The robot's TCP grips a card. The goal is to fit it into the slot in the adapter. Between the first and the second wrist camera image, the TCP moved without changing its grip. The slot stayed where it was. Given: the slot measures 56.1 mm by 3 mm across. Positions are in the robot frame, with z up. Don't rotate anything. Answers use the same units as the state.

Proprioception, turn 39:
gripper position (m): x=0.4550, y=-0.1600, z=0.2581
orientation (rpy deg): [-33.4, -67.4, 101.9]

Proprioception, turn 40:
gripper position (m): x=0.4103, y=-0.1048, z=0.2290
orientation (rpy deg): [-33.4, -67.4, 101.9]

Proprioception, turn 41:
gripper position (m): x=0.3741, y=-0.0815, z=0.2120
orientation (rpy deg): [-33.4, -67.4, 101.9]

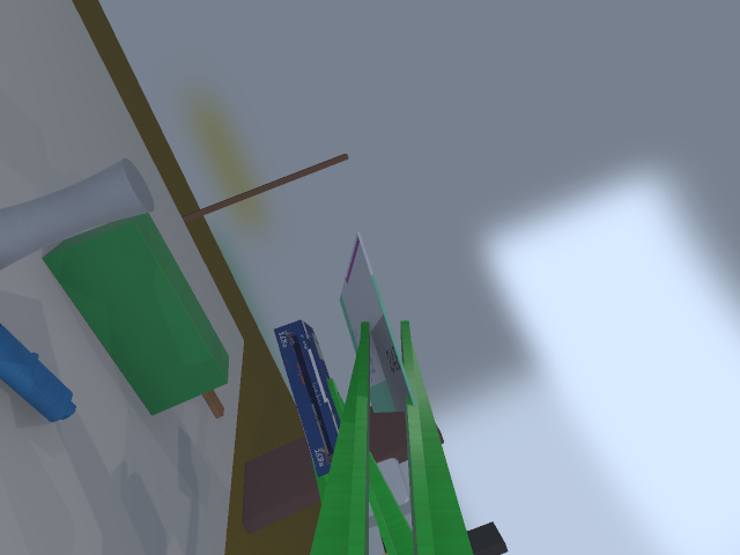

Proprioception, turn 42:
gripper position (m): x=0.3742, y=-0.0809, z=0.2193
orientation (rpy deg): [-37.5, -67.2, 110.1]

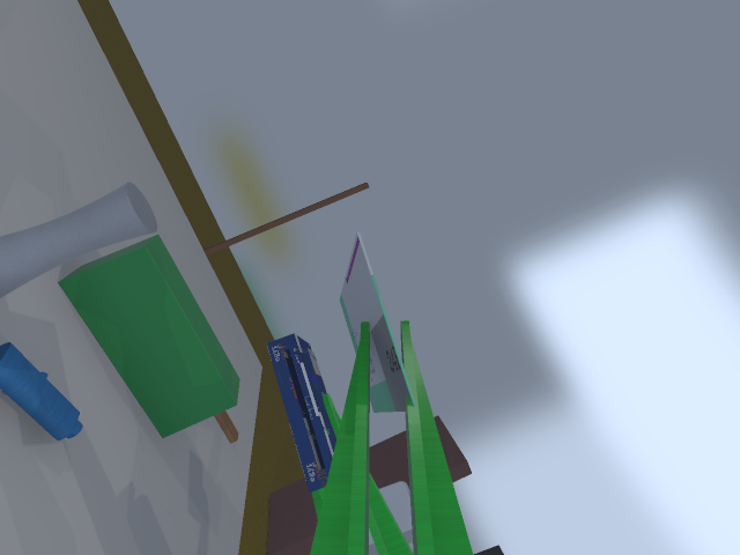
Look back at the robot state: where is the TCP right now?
x=0.3742, y=-0.0809, z=0.2193
